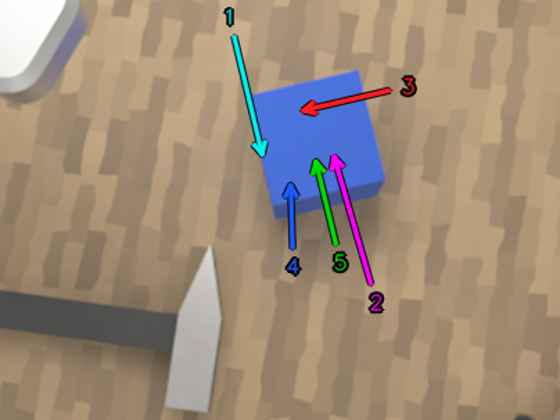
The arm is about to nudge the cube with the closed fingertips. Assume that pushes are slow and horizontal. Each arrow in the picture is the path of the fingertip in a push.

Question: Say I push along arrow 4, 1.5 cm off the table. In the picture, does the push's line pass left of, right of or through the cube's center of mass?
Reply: Left of it

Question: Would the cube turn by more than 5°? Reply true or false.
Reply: true
